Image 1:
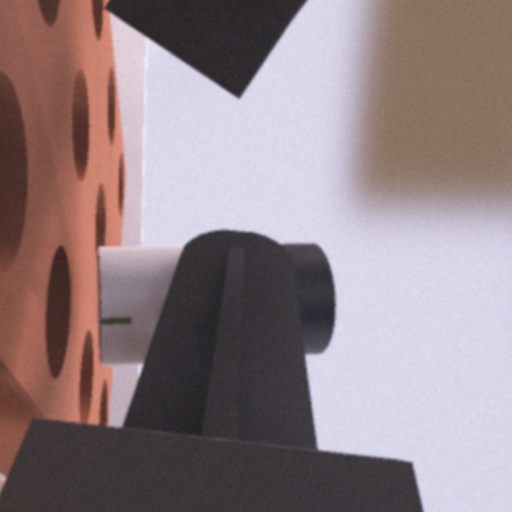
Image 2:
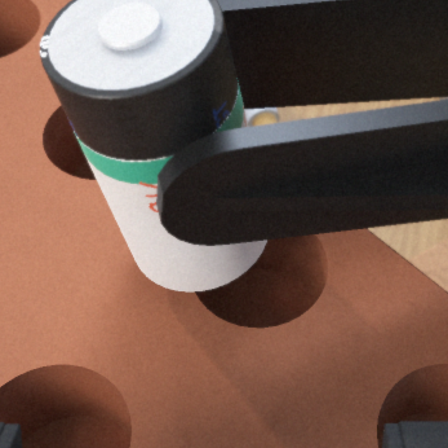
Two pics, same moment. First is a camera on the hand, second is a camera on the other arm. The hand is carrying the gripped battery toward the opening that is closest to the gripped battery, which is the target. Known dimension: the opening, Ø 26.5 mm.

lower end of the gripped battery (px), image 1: (98, 306)
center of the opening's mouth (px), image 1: (59, 311)
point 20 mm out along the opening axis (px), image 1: (159, 313)
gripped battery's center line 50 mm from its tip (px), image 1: (315, 298)
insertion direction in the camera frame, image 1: [-1.00, -0.02, -0.04]
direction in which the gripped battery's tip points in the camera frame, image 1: [-0.98, 0.02, -0.18]
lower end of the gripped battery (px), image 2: (201, 232)
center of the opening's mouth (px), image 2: (259, 265)
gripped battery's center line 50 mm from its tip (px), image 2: (131, 29)
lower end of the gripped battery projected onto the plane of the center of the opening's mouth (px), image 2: (202, 250)
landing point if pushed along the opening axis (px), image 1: (69, 305)

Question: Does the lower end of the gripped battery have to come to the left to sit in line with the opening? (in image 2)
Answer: no

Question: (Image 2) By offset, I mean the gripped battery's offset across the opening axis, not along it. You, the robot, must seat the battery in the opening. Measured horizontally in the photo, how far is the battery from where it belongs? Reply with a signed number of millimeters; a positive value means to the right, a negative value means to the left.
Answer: -10.7 mm

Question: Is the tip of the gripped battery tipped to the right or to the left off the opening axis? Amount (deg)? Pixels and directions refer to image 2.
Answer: right, 8.4°

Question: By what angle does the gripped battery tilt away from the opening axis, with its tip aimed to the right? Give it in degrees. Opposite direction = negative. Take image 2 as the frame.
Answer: 8.4

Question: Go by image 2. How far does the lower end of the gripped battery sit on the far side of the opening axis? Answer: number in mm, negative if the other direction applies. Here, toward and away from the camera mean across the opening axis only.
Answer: 4.1

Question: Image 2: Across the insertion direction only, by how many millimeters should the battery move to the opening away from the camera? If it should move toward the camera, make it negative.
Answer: -4.1 mm

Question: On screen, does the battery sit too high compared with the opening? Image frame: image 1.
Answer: Yes

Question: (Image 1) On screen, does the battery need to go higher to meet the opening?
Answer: No
